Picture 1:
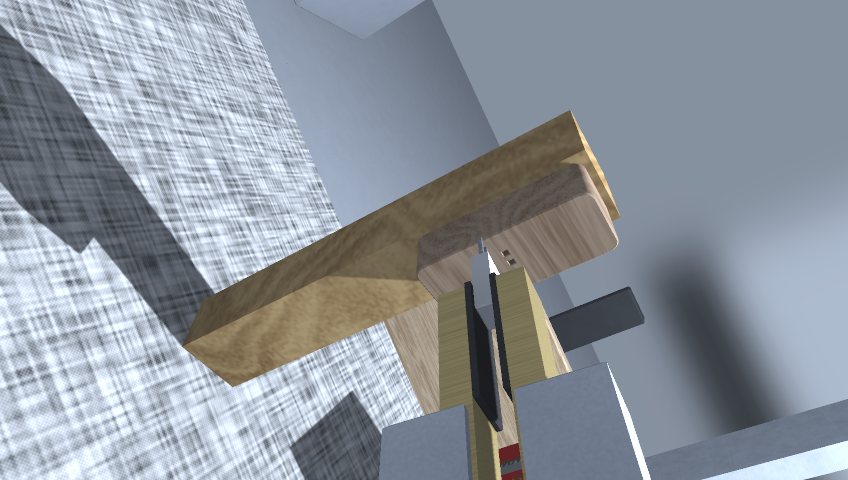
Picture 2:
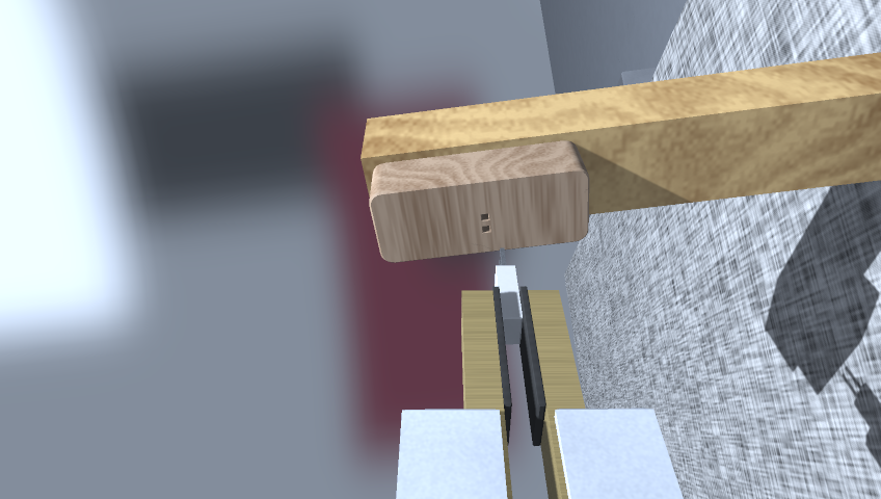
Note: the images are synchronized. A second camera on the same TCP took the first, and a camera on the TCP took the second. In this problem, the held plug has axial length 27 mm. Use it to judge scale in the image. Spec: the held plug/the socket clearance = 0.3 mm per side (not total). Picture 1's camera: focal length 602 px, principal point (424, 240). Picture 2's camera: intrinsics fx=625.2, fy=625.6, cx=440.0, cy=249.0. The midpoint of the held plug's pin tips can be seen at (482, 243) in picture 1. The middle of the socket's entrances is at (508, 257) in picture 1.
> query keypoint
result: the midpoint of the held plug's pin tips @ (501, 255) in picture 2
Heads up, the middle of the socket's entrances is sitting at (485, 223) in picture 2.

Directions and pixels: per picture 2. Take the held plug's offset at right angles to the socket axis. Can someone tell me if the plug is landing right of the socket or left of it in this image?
It's landing right of it.
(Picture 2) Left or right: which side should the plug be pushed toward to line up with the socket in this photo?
left
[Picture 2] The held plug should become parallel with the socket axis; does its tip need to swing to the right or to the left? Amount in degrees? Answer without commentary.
left, 2 deg
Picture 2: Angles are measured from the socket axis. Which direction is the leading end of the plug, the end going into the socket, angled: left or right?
right
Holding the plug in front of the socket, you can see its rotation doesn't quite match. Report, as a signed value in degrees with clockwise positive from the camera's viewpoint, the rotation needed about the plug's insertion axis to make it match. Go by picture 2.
-7 degrees
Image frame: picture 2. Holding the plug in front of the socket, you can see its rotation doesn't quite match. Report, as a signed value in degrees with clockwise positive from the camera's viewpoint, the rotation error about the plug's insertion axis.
+7 degrees
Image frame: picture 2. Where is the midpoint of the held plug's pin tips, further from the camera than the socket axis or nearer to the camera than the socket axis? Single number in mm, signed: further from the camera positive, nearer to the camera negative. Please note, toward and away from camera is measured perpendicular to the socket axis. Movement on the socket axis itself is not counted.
9
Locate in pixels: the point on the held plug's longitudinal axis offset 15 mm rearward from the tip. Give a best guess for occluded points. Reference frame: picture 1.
(487, 281)
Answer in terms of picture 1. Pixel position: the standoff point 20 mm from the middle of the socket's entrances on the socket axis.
(515, 311)
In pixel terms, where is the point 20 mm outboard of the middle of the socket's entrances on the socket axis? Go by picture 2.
(493, 275)
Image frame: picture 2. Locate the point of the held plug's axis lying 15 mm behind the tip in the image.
(506, 295)
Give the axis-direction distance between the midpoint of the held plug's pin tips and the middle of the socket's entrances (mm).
2 mm
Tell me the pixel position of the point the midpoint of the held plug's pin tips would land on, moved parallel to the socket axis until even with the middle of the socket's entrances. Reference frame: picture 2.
(501, 251)
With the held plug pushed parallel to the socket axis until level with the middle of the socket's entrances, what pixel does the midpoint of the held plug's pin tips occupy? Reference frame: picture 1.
(482, 239)
